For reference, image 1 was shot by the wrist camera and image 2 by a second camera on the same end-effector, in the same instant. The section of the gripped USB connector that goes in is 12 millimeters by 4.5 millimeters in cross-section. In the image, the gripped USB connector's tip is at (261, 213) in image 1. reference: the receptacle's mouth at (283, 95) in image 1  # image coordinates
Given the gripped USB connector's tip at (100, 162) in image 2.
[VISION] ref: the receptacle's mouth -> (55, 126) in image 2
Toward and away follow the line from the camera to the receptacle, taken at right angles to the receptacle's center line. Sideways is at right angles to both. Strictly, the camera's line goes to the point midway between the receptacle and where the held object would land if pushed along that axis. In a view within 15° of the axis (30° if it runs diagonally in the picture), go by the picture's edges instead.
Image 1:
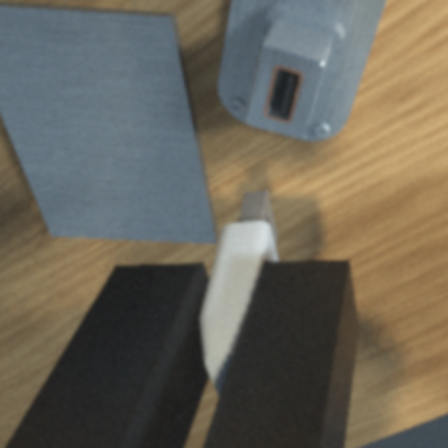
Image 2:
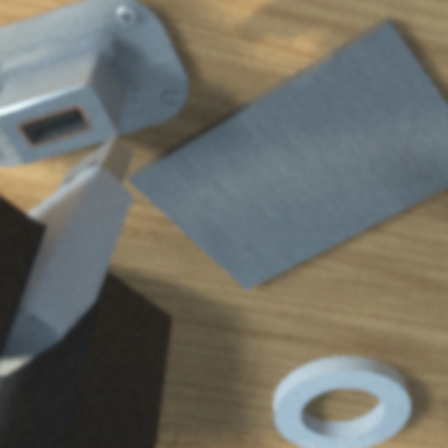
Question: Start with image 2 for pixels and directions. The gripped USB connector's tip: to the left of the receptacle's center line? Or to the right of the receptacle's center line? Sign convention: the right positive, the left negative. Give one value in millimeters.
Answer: 9
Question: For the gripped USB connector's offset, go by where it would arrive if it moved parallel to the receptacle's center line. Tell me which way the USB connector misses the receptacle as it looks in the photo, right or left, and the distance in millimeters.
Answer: Right, 9 millimeters
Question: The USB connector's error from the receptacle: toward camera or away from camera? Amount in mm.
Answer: Toward camera, 12 mm.
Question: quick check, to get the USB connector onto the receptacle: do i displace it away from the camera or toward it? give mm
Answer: away from the camera, 12 mm
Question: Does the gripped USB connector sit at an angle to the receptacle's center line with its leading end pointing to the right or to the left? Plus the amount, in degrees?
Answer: Right, 7°
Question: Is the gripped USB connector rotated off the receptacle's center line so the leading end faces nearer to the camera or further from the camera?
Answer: Further
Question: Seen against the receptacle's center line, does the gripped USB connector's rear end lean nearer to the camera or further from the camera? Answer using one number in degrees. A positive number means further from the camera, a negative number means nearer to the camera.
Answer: -3
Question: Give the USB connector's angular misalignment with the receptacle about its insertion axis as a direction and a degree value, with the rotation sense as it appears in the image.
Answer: anticlockwise 21 deg
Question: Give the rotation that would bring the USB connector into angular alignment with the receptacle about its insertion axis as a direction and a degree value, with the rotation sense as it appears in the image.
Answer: clockwise 21 deg
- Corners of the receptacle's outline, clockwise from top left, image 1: (277, 67), (300, 74), (288, 121), (266, 114)
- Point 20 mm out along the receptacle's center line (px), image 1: (260, 148)
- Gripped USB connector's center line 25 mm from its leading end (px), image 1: (244, 310)
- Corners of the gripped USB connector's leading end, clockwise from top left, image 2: (66, 172), (116, 134), (135, 153), (85, 189)
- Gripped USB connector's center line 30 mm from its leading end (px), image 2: (37, 293)
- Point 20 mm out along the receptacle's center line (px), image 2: (30, 195)
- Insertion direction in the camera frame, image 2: [-0.05, -0.55, 0.83]
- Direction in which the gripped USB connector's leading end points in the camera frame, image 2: [0.05, -0.48, 0.88]
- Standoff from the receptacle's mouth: 21 mm
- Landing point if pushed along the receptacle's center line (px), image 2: (118, 91)
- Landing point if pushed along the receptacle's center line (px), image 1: (283, 152)
